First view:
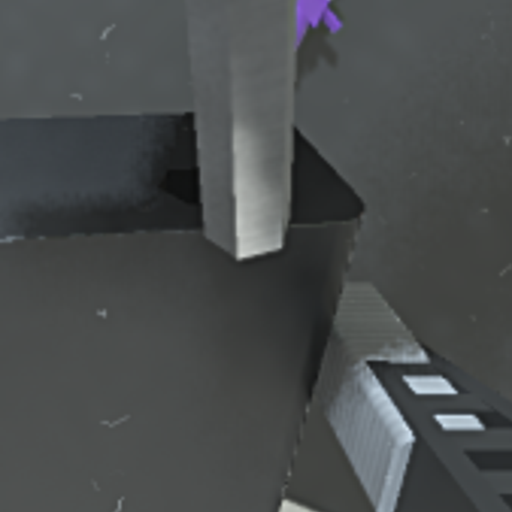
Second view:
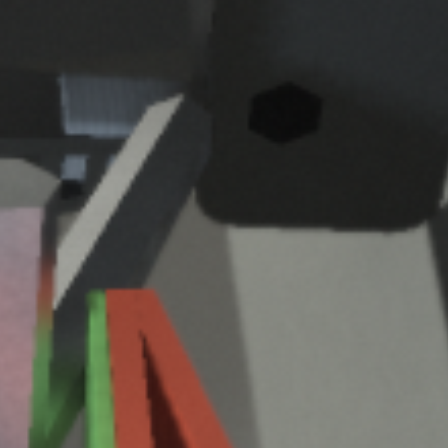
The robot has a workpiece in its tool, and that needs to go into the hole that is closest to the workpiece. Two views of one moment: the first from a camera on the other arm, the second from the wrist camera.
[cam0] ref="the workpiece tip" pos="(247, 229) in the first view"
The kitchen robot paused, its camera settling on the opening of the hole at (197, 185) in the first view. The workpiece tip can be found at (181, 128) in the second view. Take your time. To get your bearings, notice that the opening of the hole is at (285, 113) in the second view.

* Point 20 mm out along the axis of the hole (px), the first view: (221, 24)
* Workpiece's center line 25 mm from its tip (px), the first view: (243, 40)
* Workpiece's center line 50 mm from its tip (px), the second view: (60, 338)
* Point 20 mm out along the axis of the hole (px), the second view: (298, 229)
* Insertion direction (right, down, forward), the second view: [0.05, -0.65, 0.76]
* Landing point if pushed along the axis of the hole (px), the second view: (181, 120)
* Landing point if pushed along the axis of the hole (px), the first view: (244, 240)

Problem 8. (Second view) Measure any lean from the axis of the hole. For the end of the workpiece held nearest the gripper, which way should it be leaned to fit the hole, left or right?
right

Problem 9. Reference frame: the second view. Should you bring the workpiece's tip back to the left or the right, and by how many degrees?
The left, 12°

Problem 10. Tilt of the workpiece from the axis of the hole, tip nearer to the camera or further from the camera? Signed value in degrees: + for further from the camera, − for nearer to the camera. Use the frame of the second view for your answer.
18

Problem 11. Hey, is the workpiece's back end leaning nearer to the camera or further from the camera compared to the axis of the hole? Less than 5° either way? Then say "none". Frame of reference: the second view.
Nearer

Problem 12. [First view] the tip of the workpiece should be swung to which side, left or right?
left

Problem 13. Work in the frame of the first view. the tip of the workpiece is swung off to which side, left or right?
right
